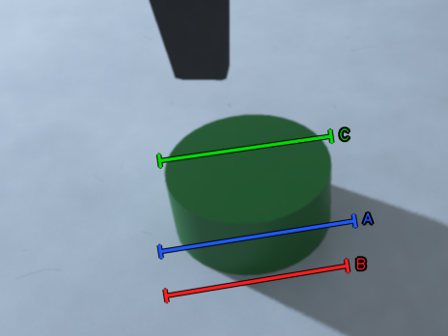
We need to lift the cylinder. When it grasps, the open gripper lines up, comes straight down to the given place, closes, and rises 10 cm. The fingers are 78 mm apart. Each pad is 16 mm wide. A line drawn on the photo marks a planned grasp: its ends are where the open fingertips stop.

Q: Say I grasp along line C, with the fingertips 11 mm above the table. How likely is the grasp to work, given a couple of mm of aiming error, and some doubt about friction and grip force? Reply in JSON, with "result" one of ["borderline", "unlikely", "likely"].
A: {"result": "unlikely"}
